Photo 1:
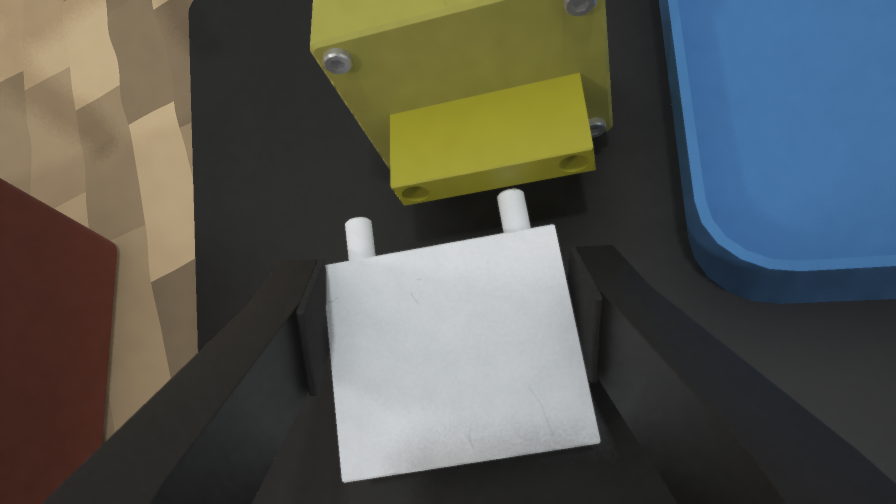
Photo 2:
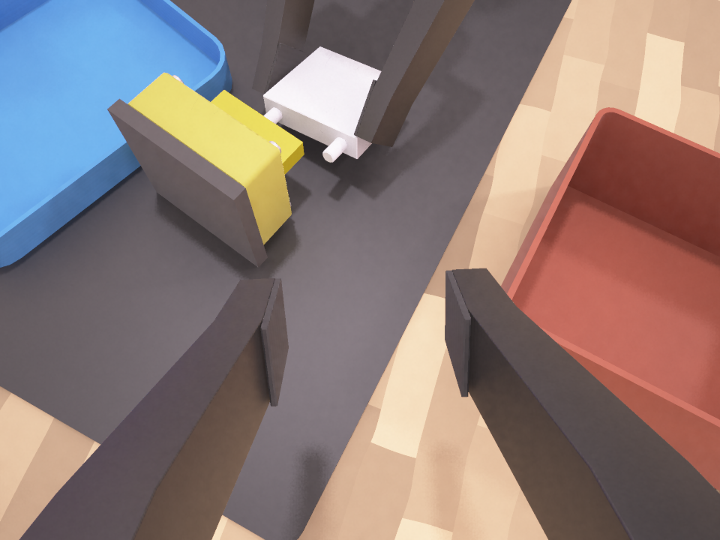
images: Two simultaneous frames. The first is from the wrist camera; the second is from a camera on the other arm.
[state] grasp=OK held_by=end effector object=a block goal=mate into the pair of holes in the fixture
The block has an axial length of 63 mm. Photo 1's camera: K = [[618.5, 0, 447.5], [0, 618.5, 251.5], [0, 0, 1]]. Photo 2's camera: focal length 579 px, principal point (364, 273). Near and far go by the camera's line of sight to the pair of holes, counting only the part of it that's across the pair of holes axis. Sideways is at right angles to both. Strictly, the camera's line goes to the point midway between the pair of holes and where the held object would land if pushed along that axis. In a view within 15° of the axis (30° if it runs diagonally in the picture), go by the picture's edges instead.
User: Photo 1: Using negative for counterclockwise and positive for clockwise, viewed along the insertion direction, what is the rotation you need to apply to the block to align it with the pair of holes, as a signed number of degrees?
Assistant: -8°
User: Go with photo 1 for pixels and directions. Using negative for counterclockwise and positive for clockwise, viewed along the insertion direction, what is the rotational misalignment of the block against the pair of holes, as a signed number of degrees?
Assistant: +8°
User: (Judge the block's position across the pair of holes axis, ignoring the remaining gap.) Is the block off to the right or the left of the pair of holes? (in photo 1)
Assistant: It's off to the left.
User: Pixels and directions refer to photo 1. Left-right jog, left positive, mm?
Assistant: -15.4 mm
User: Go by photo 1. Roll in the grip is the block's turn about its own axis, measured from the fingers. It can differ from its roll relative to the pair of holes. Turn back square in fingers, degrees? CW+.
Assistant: +6°
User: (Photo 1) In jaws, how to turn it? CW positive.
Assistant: +6°
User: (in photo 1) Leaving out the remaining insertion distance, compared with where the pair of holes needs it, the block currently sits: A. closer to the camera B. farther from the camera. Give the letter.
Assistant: B
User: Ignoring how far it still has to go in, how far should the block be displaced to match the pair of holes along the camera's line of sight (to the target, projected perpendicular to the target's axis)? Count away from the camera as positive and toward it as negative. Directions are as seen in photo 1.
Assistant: -7.9 mm
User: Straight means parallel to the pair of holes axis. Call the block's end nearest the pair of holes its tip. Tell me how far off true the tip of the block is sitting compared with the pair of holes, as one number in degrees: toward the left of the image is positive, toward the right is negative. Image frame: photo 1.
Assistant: 5°
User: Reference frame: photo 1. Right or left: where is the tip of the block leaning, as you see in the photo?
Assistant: left
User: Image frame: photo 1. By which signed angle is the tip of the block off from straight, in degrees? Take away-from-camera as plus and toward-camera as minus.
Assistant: -9°
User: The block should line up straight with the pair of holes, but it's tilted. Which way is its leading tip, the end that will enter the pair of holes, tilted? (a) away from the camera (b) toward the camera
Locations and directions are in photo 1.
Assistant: b
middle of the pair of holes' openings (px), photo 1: (492, 179)
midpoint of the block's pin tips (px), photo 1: (433, 207)
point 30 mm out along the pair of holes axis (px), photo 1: (503, 291)
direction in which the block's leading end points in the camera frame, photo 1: [-0.15, -0.94, 0.29]
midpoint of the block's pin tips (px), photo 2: (294, 141)
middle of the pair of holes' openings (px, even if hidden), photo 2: (264, 121)
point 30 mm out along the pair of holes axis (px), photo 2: (303, 83)
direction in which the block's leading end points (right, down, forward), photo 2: [-0.54, 0.69, -0.48]
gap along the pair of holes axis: 2.2 mm
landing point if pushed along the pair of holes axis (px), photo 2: (291, 144)
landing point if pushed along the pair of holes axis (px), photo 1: (433, 199)
